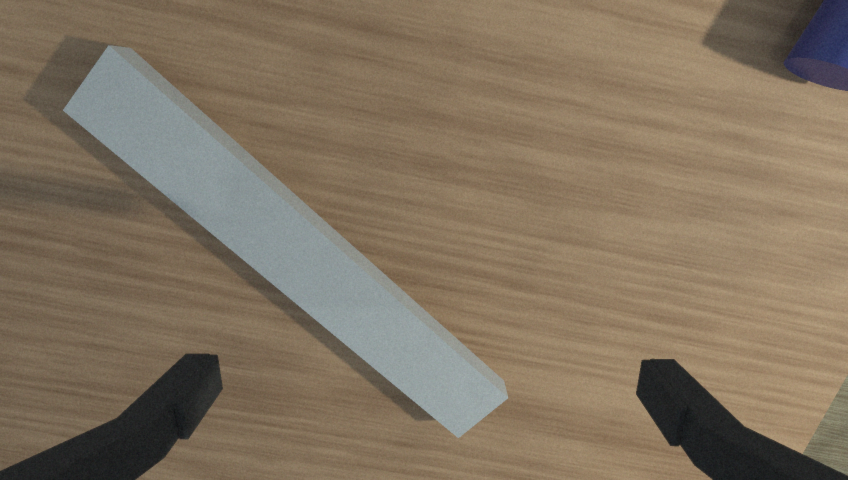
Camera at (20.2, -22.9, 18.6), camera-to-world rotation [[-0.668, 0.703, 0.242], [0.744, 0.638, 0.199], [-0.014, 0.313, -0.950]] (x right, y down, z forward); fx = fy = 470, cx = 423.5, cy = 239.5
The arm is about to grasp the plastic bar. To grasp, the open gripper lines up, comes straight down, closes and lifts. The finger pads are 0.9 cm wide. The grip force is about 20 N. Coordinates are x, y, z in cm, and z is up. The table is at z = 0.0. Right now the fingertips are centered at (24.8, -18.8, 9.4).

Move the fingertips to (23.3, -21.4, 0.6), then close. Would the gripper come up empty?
Yes.

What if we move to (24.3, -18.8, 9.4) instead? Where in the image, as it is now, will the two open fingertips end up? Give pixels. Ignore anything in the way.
(233, 358) and (654, 363)
